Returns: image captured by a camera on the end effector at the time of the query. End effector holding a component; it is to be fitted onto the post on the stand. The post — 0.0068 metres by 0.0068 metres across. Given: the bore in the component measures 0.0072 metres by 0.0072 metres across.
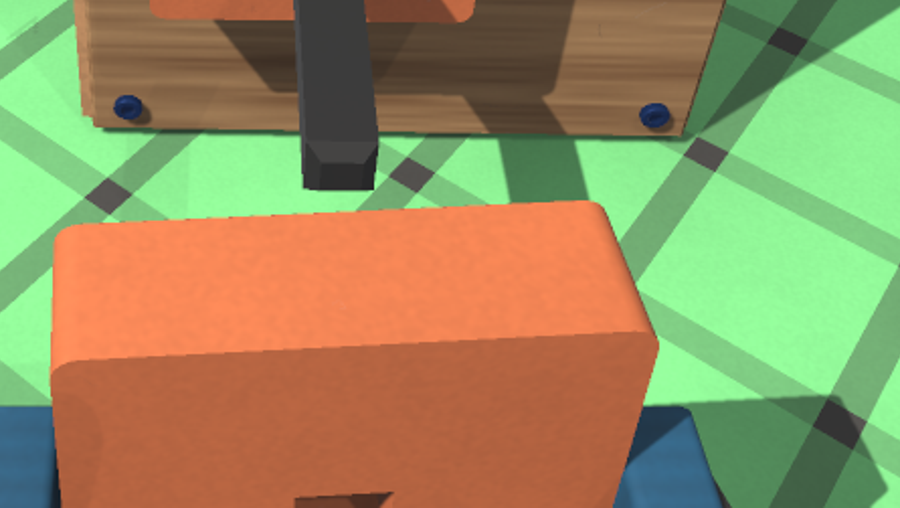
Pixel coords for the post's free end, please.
(341, 177)
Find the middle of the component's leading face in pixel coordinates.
(319, 385)
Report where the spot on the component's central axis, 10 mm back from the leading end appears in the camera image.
(337, 498)
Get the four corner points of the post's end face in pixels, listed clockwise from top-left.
(321, 162), (364, 163), (360, 191), (318, 191)
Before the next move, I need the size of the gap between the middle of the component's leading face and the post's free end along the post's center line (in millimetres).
22.0
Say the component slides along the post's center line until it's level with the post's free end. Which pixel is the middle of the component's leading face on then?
(308, 175)
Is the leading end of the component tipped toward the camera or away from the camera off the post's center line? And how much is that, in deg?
3° away
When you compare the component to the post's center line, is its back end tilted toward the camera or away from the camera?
Toward
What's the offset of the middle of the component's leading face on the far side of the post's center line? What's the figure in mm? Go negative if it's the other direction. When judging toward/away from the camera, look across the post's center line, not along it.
-0.5
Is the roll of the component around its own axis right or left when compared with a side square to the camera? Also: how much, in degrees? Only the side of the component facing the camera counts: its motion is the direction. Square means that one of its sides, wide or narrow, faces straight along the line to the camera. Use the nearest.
8° right
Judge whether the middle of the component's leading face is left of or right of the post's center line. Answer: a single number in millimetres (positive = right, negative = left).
-3.0
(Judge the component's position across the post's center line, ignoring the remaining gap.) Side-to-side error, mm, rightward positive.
-3.0 mm
